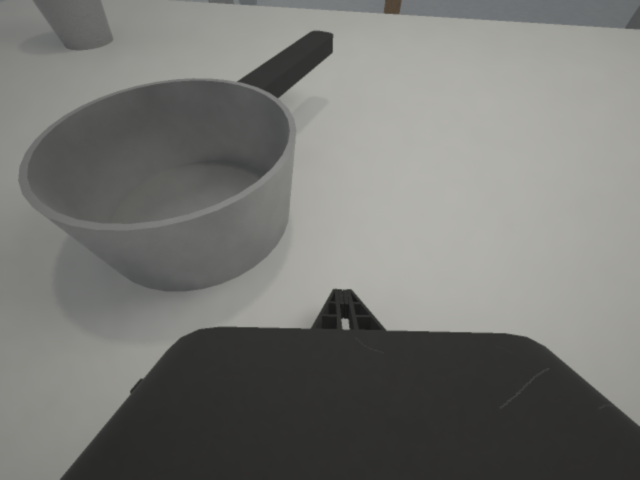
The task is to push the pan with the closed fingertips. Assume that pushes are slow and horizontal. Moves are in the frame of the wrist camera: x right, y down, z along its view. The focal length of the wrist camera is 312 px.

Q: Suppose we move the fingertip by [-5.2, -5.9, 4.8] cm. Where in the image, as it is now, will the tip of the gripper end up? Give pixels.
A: [258, 194]

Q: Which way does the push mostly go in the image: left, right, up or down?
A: up

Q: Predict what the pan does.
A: It slides, and turns counterclockwise by about 10° (seen from above).

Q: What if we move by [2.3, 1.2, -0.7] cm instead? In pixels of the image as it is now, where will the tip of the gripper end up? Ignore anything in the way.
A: [391, 324]

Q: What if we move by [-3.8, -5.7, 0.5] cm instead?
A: [268, 185]

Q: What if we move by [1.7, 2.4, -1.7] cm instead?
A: [382, 355]

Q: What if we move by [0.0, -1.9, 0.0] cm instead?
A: [342, 259]
